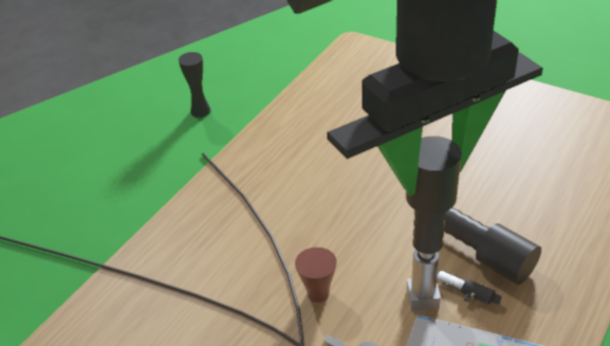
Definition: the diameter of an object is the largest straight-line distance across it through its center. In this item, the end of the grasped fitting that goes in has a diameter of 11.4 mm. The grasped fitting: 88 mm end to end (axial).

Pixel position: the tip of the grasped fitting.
(426, 255)
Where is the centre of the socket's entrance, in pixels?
(426, 254)
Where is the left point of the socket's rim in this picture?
(416, 253)
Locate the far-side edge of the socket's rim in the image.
(426, 247)
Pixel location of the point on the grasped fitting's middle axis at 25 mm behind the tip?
(428, 229)
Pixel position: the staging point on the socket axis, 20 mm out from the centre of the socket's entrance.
(427, 233)
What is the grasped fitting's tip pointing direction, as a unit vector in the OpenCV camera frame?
[0.04, 0.69, 0.72]
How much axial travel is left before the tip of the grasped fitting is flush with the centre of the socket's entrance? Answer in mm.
1.1 mm
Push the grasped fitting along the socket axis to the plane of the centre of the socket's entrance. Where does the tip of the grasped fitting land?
(426, 257)
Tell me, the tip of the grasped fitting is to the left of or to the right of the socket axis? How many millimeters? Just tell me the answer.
0.4 mm right
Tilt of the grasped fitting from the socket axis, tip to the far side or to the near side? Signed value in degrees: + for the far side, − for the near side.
0
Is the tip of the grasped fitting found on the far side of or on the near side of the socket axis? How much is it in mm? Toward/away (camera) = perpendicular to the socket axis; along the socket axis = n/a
2.3 mm to the near side
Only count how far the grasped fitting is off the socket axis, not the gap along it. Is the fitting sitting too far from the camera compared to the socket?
No
